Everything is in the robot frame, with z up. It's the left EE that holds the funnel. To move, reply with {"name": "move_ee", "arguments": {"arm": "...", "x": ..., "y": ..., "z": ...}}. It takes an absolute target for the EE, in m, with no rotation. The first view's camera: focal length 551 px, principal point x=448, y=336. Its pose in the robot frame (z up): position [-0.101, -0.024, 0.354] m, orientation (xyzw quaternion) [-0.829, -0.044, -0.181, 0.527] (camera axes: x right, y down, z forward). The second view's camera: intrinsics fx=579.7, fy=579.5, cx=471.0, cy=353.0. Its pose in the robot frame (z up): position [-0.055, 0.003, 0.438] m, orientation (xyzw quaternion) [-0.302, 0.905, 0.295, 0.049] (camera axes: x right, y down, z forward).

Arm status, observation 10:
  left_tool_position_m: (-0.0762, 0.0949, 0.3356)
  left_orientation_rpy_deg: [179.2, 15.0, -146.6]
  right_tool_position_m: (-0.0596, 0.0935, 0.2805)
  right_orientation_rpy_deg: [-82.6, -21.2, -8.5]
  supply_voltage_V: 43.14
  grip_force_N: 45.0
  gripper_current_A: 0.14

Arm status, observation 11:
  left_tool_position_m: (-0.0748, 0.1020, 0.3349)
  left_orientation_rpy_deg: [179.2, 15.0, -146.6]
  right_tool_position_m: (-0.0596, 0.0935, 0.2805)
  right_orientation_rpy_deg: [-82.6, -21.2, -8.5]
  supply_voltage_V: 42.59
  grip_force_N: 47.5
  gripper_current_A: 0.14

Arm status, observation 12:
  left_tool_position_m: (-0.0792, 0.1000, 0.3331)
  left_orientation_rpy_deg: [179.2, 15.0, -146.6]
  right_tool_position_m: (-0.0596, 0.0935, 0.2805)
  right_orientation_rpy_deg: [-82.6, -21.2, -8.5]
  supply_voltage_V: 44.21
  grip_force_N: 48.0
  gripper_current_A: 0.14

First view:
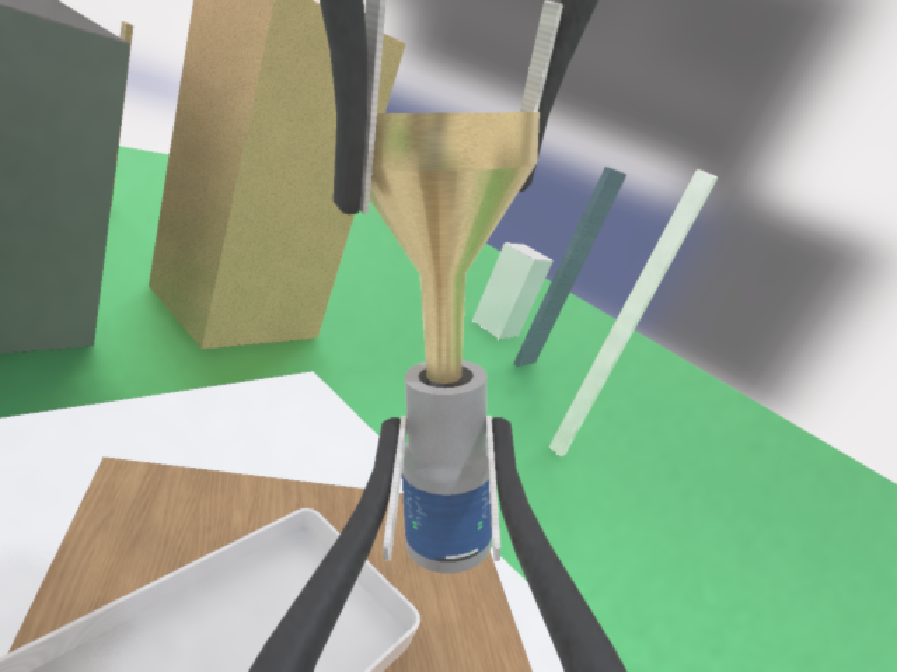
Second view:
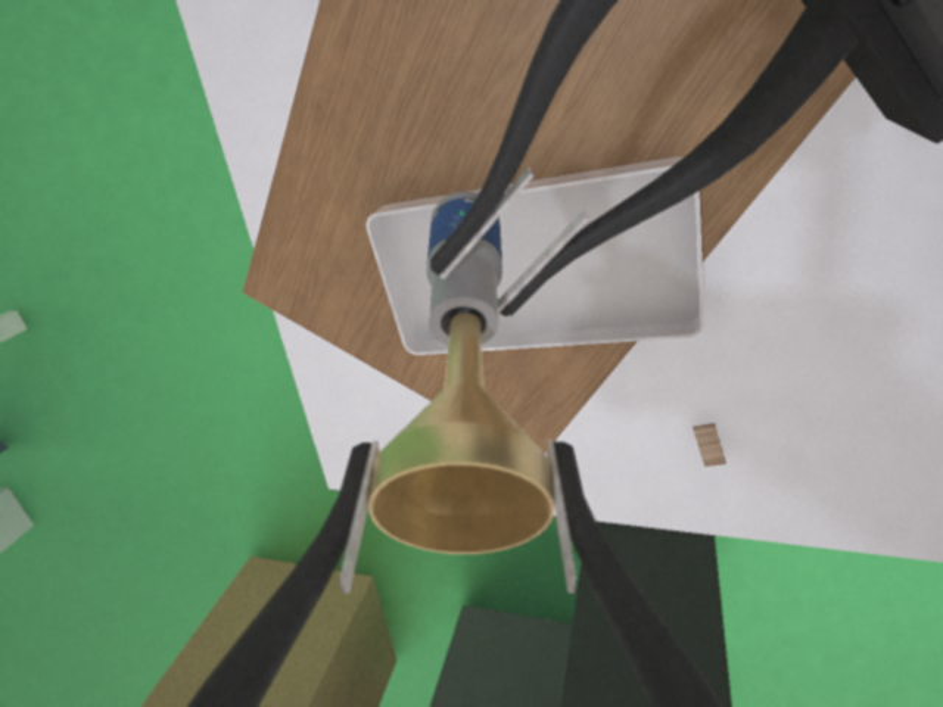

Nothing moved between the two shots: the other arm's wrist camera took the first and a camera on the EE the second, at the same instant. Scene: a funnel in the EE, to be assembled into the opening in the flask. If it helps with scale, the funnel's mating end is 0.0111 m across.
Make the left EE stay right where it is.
{"name": "move_ee", "arguments": {"arm": "left", "x": -0.0792, "y": 0.1000, "z": 0.3331}}
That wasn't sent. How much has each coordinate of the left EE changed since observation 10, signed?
(-0.0030, 0.0051, -0.0025)
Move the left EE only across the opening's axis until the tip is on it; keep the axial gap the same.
{"name": "move_ee", "arguments": {"arm": "left", "x": -0.0788, "y": 0.1003, "z": 0.3332}}
